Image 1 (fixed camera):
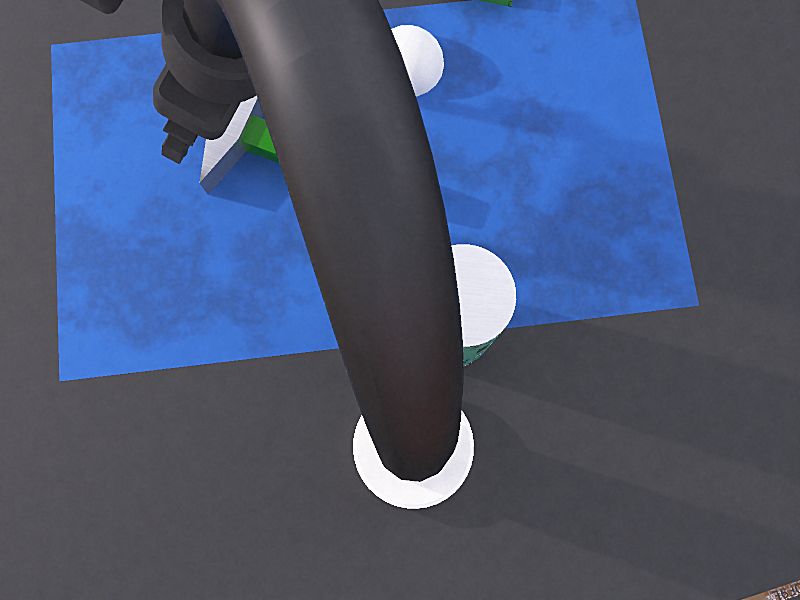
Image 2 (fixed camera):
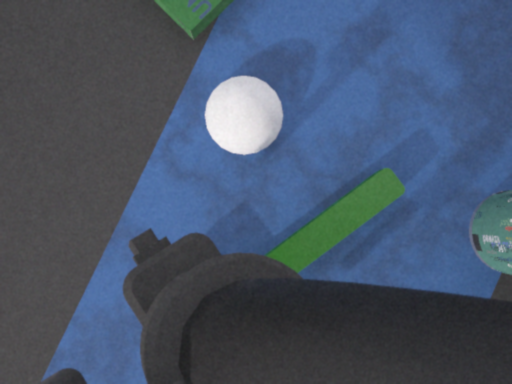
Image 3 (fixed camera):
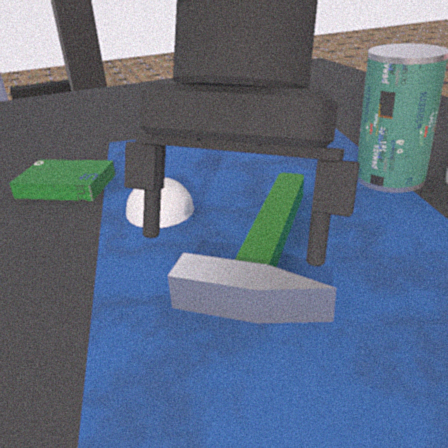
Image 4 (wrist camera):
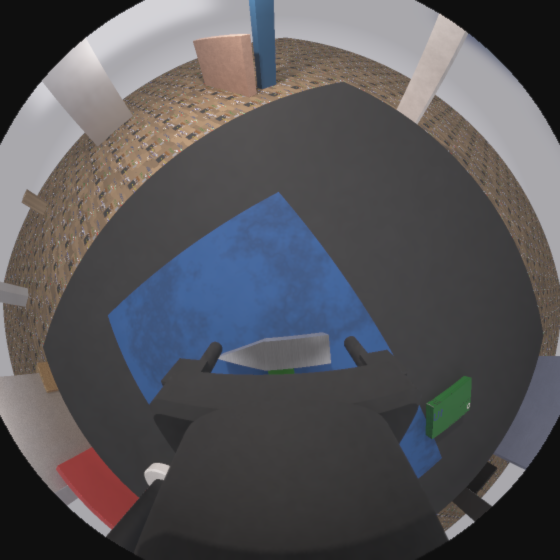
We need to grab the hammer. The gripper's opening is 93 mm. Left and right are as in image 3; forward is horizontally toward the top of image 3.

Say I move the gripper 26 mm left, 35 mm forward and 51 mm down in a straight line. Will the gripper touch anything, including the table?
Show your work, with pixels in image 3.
Path of the gripper's tip: (227, 249) to (194, 283)
Height above the table: 52 mm to 1 mm
After 33 mm, a finger hits the hammer at (288, 279).
Answer: Yes
